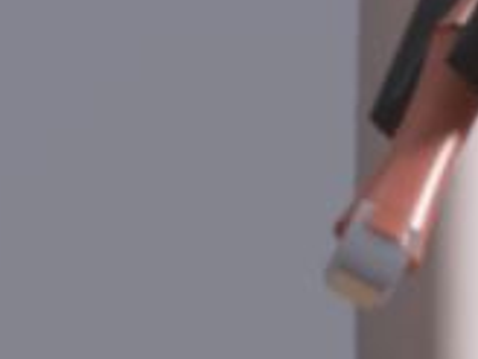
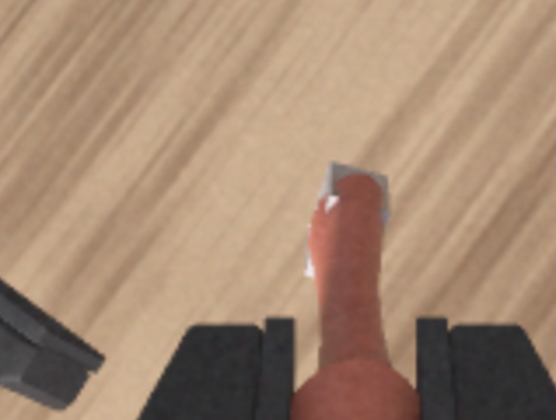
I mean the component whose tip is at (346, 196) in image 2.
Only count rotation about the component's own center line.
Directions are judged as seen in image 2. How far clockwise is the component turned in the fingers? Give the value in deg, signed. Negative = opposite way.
16.5
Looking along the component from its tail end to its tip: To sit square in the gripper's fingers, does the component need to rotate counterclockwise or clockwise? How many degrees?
16.5° counterclockwise
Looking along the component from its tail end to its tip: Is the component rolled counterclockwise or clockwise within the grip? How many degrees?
16.5° clockwise
